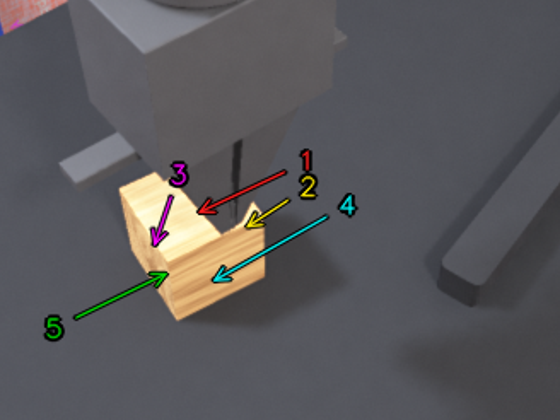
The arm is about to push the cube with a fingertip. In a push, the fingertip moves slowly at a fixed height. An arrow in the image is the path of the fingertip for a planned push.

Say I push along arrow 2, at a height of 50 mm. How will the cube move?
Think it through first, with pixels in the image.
The push goes from [288, 200] to [247, 226].
In the image, it goes mostly left.
The center of mass is at [194, 233]. Projected to the push's height, it's at [191, 208].
The push's line passes below the center of mass.
Pushing left, below the center of mass, turns it clockwise.
Answer: It slides, and turns clockwise by about 15° (seen from above).
